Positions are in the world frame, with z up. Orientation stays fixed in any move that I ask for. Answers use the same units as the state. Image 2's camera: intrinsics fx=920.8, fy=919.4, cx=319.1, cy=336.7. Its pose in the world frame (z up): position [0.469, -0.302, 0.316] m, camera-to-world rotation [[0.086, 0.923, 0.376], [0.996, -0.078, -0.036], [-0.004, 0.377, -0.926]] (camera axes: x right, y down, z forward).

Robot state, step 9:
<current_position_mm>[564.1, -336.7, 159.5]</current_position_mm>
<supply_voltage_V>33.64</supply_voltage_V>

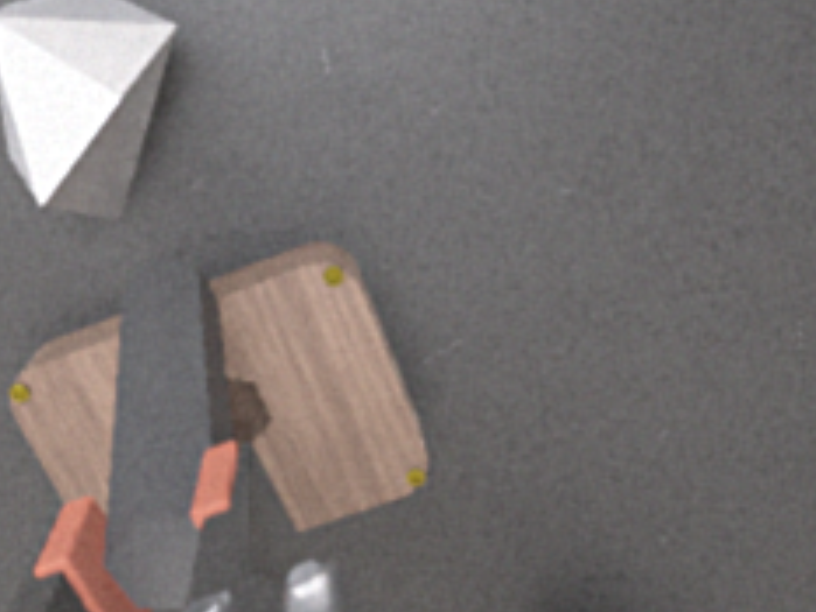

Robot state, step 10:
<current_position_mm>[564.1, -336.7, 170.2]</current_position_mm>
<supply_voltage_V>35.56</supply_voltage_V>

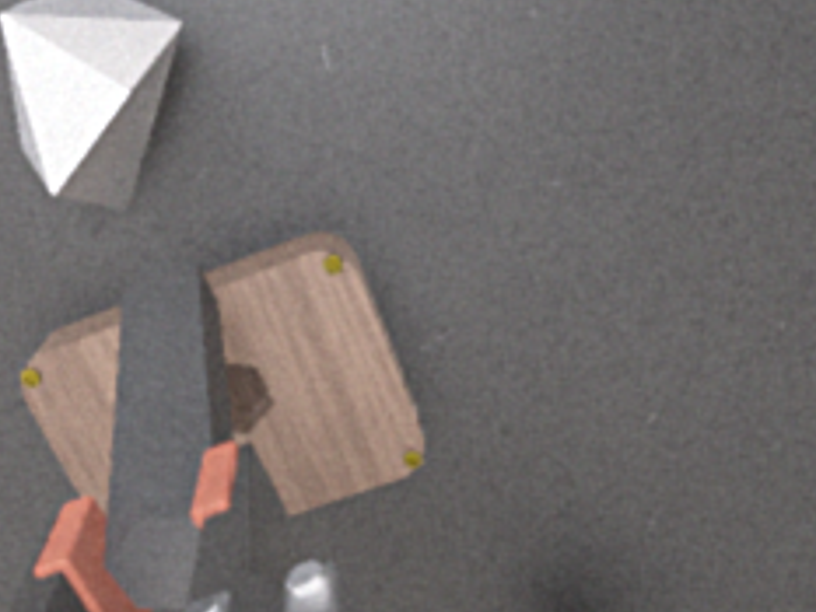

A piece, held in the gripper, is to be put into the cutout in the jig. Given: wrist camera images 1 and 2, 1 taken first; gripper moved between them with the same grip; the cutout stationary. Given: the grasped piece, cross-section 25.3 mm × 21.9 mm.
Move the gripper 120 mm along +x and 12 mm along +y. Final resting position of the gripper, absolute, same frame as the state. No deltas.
[684.1, -324.7, 170.2]
